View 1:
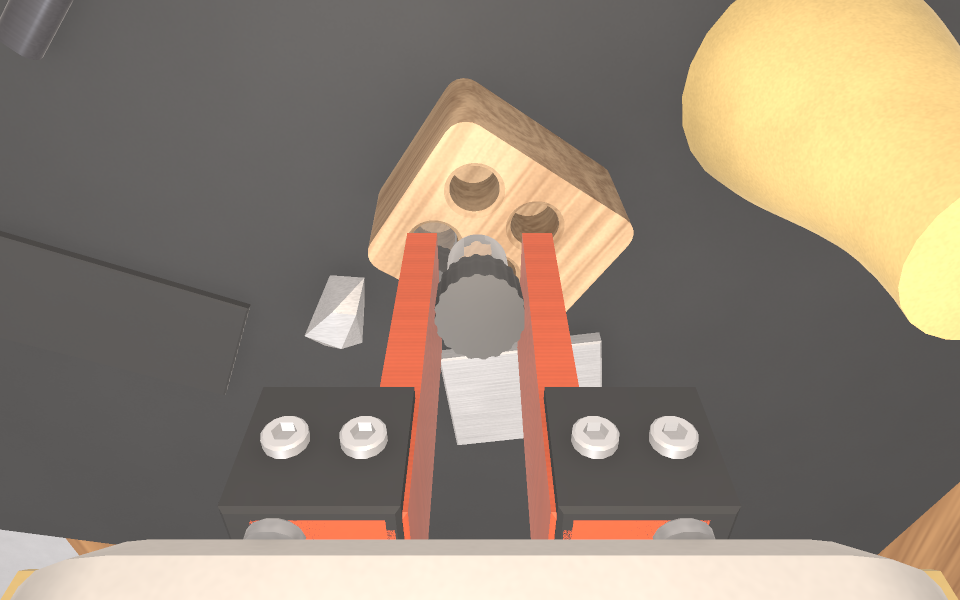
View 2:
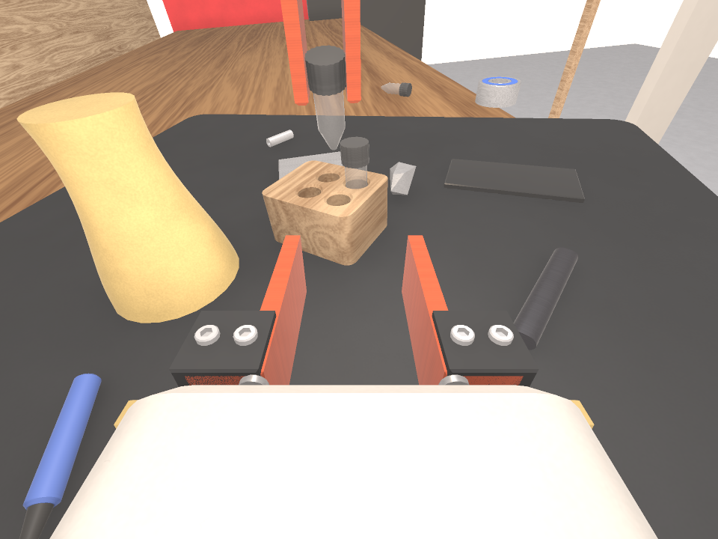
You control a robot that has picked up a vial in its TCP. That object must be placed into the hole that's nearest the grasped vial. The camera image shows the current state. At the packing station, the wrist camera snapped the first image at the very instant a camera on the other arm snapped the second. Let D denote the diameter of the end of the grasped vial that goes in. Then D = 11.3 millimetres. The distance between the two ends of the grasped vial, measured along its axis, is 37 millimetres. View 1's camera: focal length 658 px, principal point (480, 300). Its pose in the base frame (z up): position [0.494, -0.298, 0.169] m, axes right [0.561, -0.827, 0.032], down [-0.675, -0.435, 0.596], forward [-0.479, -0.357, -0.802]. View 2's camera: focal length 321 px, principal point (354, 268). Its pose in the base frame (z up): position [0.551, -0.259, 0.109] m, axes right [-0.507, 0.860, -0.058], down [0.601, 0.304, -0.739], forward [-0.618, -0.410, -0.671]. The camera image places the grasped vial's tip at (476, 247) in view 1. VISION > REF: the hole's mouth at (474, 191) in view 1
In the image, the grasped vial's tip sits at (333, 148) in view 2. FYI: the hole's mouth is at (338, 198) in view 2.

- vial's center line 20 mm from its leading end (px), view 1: (478, 280)
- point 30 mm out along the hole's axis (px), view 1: (478, 261)
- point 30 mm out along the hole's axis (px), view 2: (331, 136)
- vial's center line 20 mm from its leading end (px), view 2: (329, 104)
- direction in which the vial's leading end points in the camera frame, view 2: [0.03, 0.53, 0.84]
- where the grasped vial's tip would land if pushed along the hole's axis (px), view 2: (338, 198)
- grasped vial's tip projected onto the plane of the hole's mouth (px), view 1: (473, 191)
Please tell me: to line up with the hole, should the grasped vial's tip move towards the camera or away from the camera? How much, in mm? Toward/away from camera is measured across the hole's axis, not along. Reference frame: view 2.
0.0 mm
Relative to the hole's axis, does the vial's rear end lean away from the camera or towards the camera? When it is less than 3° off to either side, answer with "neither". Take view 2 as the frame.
towards
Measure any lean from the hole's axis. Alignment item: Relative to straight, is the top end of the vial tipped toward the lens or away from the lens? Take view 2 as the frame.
The top end is tipped 16° toward the lens.
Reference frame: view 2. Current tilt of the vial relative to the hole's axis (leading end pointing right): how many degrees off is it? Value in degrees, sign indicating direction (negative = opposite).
0
